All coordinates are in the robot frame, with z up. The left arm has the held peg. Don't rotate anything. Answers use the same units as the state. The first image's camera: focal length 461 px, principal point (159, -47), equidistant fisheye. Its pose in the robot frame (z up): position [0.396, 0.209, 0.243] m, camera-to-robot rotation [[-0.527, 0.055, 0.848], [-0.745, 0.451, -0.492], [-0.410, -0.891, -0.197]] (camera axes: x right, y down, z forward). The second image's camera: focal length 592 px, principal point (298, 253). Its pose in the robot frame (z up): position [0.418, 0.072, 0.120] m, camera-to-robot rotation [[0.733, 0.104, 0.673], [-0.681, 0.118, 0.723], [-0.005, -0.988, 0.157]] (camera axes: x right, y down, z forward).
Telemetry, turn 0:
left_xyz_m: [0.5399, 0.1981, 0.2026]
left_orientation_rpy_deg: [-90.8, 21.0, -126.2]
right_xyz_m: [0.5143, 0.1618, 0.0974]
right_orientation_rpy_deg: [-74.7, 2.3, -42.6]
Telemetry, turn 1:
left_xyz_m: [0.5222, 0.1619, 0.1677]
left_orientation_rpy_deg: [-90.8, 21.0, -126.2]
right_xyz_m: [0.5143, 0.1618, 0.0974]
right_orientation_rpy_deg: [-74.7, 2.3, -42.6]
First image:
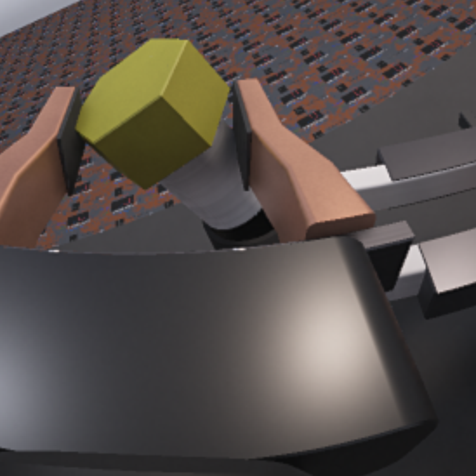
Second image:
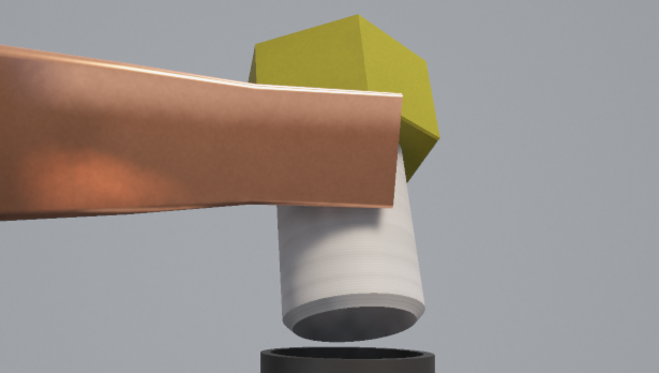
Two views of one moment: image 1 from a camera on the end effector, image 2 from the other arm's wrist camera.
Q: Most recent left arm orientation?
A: [-90.8, 21.0, -126.2]
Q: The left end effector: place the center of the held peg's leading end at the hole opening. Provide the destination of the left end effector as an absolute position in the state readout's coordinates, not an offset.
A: [0.5197, 0.1620, 0.1623]
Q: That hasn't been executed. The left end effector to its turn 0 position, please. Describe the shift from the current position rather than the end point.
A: [0.0177, 0.0362, 0.0349]
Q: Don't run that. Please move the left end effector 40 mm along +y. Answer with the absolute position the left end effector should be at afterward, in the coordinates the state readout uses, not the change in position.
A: [0.5222, 0.2019, 0.1677]
